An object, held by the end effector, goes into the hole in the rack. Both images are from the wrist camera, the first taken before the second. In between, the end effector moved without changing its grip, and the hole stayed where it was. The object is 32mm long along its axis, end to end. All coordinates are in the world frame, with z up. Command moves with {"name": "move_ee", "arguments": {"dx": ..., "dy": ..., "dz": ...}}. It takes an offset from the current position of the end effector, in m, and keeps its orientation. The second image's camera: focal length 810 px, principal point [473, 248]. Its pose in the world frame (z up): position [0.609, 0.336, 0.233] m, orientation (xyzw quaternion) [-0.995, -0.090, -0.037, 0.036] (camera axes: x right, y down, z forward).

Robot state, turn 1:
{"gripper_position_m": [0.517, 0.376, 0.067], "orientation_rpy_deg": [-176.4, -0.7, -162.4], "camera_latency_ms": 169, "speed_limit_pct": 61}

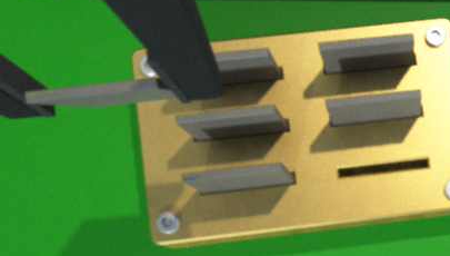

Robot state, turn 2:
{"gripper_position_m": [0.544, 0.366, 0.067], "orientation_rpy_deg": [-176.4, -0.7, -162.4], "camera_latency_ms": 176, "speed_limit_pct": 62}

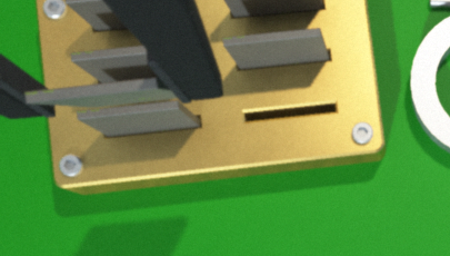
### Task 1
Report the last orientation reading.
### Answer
[-176.4, -0.7, -162.4]
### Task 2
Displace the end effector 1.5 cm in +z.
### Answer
{"name": "move_ee", "arguments": {"dx": 0.000, "dy": 0.000, "dz": 0.015}}
